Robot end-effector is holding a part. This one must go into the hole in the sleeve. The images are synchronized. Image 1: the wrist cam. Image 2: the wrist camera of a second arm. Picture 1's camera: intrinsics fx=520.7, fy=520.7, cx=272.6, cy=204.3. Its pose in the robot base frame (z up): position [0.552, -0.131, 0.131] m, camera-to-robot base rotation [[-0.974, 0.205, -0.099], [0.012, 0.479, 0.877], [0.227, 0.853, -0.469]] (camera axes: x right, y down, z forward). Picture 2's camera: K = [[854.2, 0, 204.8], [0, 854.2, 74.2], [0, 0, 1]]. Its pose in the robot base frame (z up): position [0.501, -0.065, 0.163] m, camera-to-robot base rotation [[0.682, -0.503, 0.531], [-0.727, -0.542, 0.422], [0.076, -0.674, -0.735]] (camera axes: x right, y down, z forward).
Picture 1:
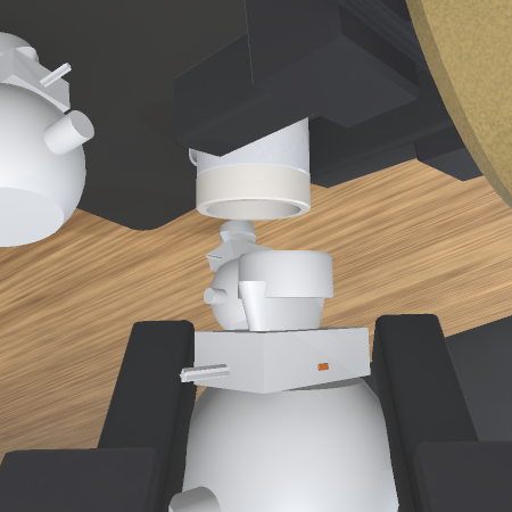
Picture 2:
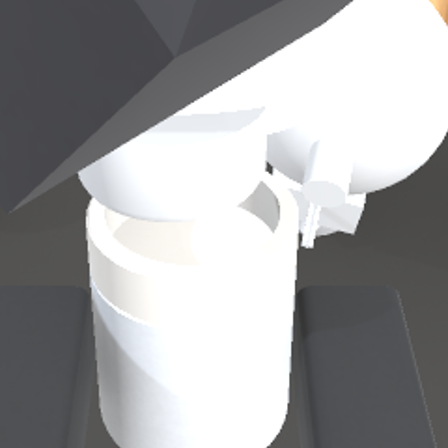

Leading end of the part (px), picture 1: (285, 255)
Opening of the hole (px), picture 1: (253, 210)
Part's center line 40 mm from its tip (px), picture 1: (288, 459)
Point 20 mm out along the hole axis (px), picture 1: (254, 302)
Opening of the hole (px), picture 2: (192, 208)
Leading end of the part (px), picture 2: (172, 168)
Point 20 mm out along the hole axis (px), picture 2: (191, 56)
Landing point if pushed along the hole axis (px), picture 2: (173, 246)
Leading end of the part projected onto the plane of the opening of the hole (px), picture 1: (284, 207)

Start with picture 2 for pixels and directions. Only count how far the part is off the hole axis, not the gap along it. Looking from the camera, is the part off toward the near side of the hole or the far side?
Near side

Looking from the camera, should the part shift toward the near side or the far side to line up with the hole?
Far side

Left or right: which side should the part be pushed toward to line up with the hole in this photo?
right

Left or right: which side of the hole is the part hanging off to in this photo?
left
